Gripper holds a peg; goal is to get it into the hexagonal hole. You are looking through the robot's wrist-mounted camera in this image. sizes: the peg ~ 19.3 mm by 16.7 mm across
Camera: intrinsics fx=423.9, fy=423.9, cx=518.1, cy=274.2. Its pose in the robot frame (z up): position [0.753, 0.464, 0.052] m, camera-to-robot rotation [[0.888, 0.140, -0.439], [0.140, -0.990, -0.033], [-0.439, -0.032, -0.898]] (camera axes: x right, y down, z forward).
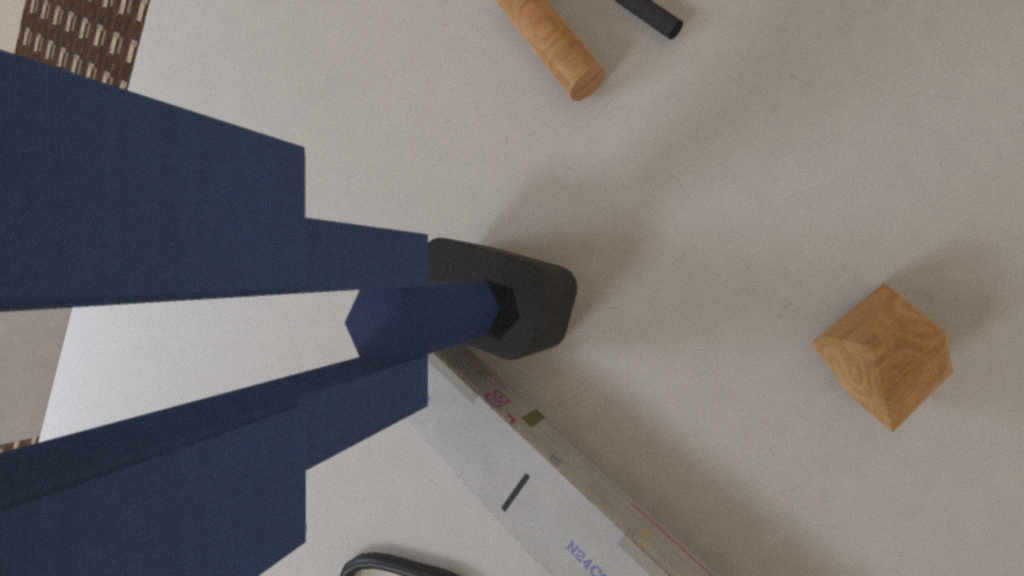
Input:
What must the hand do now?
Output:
Swing the peg's rear end 3° up in the image and 4° away from the camera, pivoting on its tip. Roll it 15° clockwise, as seen from its rear end. Shift the peg 0.7 mm down in the image and 1.0 mm towards the camera. Then slide it straight in.
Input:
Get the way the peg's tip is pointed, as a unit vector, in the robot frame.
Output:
[-0.08, 0.03, -1.00]
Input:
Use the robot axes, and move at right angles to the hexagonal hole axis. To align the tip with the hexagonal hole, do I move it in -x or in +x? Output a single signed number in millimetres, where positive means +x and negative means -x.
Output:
1.1
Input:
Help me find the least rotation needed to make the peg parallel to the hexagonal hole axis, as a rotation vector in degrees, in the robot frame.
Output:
[-2, -5, 0]
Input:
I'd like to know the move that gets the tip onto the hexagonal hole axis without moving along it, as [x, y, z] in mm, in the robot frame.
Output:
[1.1, -0.5, 0.0]
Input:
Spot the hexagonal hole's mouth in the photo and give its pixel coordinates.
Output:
[493, 308]
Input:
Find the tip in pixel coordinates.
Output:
[472, 308]
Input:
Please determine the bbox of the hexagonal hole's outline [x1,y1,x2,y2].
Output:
[470, 281, 517, 336]
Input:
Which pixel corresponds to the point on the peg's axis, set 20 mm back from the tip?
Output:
[437, 314]
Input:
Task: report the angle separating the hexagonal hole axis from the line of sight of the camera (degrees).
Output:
30
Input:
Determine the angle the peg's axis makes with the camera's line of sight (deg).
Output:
28
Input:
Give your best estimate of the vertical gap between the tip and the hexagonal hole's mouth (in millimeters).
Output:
11.7
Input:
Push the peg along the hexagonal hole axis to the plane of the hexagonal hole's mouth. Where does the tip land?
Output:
[490, 306]
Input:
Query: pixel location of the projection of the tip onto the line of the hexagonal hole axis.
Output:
[474, 310]
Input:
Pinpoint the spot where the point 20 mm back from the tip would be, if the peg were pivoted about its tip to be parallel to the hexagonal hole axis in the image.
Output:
[432, 310]
